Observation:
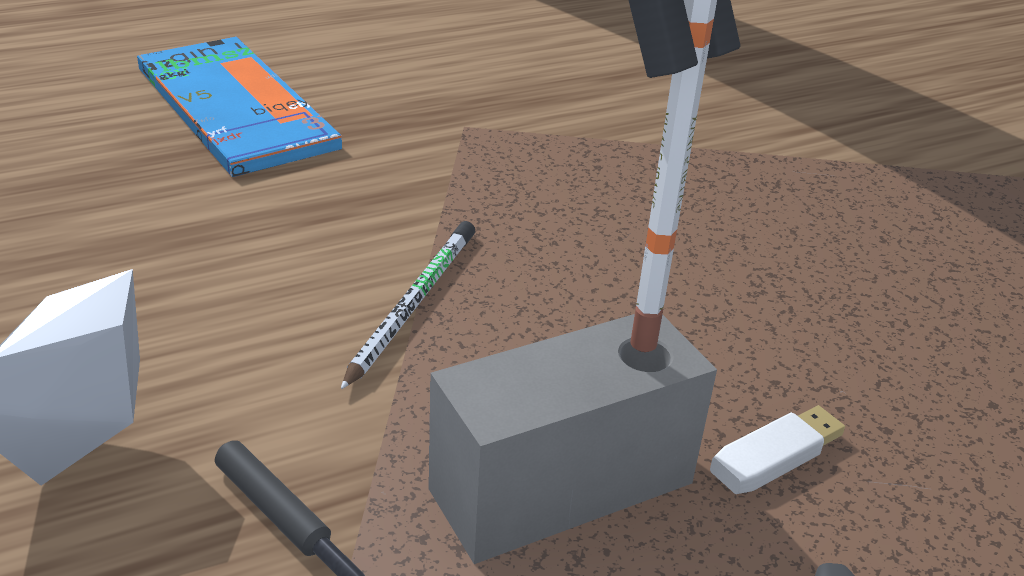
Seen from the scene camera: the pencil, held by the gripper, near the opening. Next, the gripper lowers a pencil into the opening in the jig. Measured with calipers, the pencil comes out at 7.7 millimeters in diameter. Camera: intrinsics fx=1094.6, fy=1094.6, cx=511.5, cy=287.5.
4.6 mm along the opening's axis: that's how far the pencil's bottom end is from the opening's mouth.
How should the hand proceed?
It's lined up and straight, so guide it straight in.
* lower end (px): x=643, y=345
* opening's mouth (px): x=645, y=354
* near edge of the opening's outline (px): x=643, y=370
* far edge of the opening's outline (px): x=648, y=338
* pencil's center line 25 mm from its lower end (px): x=654, y=275
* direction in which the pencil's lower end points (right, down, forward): [-0.06, 0.81, 0.59]
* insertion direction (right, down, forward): [-0.06, 0.81, 0.59]
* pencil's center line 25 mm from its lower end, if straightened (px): x=654, y=275
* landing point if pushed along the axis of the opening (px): x=641, y=358
